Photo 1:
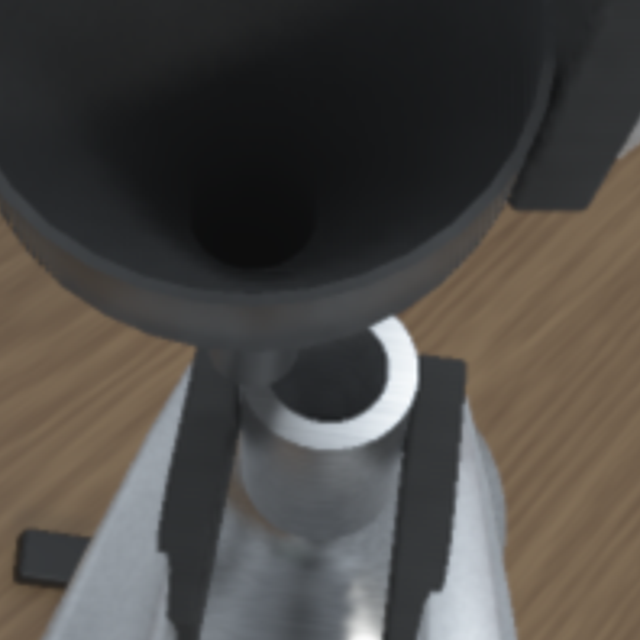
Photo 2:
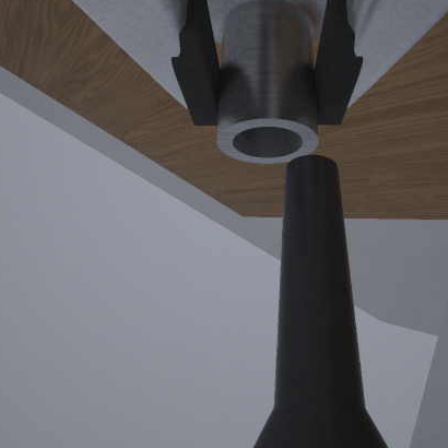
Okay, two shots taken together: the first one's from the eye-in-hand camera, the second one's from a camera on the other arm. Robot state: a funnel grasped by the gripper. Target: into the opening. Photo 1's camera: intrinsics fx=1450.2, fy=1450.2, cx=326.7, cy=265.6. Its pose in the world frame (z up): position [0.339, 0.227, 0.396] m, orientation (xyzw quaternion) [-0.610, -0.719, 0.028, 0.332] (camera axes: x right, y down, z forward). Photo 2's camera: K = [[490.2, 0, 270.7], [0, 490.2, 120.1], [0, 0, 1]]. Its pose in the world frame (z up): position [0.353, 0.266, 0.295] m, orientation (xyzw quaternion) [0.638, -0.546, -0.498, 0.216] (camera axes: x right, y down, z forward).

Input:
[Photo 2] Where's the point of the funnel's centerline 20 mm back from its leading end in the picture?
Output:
(314, 267)

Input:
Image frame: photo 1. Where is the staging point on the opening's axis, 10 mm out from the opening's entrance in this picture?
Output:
(332, 326)

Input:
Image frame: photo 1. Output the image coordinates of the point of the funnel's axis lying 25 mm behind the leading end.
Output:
(253, 269)

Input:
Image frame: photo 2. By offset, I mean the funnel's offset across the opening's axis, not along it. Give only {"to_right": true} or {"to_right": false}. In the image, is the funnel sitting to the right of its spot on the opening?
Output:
{"to_right": true}

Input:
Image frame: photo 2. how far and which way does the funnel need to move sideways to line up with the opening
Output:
8.7 mm left

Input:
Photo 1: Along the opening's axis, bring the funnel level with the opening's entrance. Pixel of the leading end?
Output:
(253, 368)

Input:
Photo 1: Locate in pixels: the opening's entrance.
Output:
(328, 367)

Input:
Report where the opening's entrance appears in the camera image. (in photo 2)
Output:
(267, 143)

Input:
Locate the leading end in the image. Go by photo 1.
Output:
(253, 342)

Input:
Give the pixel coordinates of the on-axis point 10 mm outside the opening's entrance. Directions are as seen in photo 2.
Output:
(267, 188)

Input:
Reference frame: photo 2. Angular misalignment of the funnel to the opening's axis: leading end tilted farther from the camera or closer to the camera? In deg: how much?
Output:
11 degrees farther

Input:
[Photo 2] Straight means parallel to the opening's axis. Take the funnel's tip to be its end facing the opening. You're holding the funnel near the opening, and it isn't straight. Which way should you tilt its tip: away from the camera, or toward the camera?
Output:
toward

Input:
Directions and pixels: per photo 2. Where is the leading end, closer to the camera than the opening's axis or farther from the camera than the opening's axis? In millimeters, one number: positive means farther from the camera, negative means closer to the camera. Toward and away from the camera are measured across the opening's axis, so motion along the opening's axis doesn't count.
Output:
-1.2

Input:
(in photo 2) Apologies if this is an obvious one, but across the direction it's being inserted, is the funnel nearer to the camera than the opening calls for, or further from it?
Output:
nearer

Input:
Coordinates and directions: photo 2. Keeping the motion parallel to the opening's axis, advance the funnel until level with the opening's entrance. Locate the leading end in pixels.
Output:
(310, 139)

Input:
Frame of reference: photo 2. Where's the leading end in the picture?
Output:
(311, 170)

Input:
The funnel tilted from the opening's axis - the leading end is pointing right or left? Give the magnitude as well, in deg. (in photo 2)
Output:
1 degree right

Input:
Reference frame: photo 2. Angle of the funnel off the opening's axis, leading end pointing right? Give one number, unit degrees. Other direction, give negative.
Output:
1

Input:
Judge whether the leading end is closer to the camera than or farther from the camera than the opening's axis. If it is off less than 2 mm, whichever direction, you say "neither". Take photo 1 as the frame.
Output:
neither
